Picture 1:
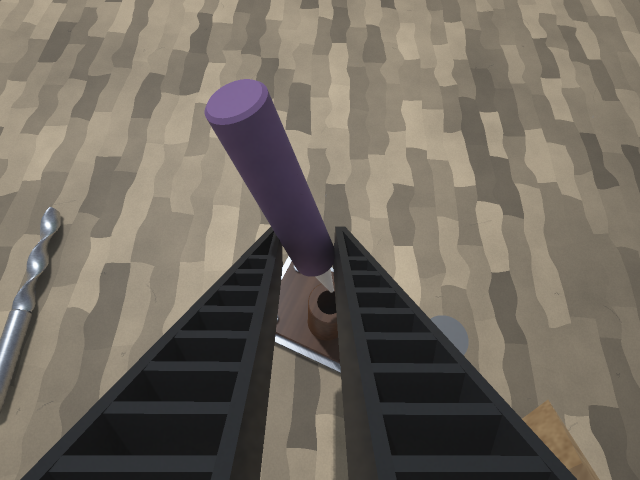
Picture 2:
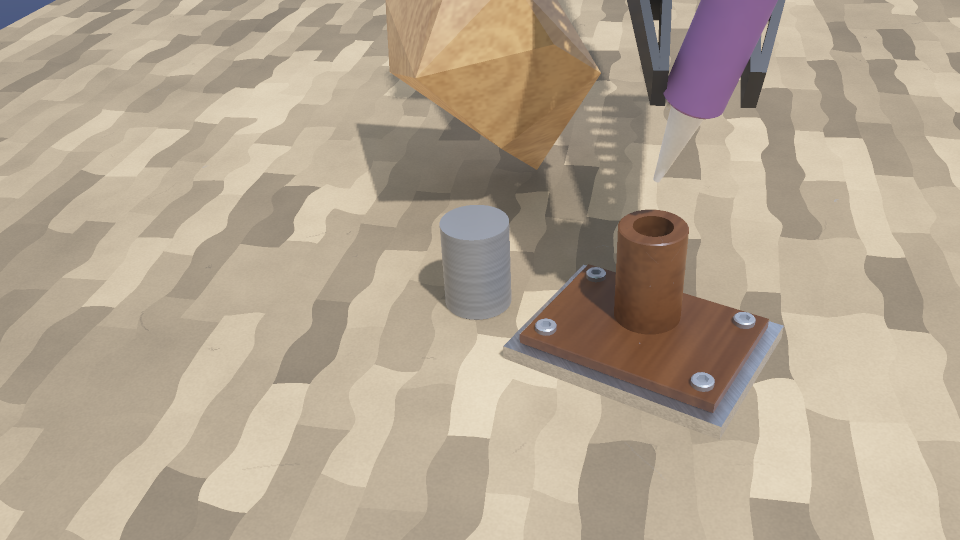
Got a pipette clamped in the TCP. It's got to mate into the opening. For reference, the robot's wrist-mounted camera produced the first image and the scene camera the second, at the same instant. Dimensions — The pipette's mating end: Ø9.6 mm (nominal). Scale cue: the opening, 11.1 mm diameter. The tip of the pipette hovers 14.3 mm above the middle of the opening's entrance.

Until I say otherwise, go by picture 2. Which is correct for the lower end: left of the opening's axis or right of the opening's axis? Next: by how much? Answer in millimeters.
0.0 mm

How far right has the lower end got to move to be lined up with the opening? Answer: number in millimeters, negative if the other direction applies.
0.0

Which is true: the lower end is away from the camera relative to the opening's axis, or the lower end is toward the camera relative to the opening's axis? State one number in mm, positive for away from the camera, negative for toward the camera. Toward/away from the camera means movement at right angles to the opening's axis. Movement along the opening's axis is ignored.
-0.2

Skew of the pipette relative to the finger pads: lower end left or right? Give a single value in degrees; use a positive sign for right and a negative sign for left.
-17

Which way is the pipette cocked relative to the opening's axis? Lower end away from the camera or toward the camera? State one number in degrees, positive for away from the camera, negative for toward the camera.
7

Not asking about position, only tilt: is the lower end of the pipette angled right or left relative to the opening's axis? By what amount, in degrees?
Left, 17°
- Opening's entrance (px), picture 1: [329, 302]
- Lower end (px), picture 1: [331, 290]
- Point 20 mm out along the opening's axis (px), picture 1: [332, 285]
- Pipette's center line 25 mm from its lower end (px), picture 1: [315, 258]
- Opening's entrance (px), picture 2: [653, 226]
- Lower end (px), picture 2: [656, 180]
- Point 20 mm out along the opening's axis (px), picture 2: [658, 160]
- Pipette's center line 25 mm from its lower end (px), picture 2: [692, 101]
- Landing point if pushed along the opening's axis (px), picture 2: [653, 226]
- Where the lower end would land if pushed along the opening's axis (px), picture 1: [329, 301]

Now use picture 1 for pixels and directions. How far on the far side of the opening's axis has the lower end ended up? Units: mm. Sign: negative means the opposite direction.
0.2
